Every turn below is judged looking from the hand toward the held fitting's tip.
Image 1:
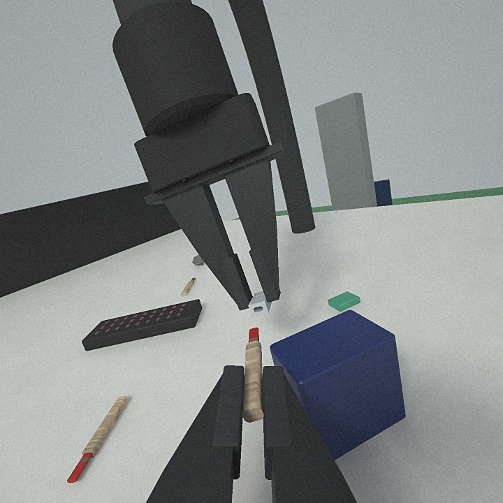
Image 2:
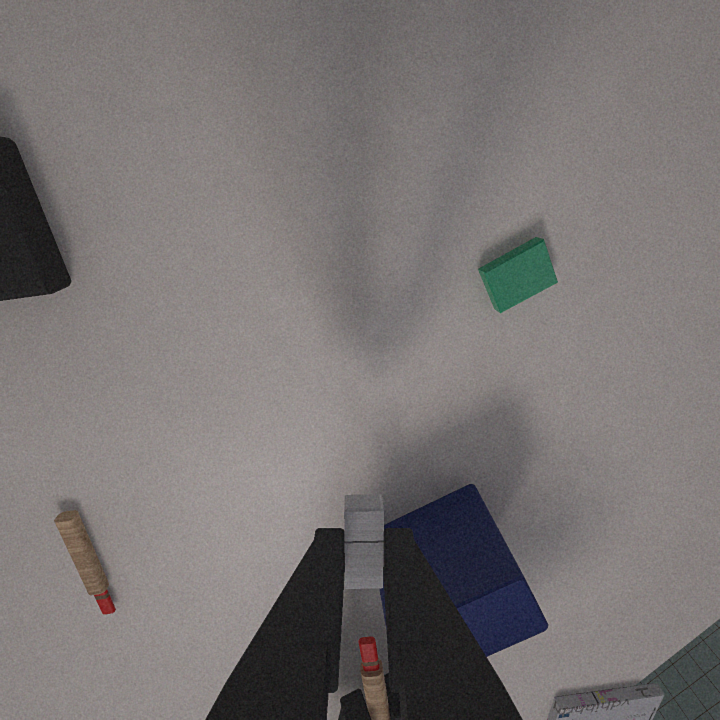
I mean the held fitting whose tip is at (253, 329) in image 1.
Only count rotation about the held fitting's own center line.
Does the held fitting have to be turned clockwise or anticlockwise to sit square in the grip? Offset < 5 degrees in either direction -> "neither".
clockwise
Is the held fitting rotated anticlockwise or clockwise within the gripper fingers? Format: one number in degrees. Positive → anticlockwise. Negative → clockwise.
20
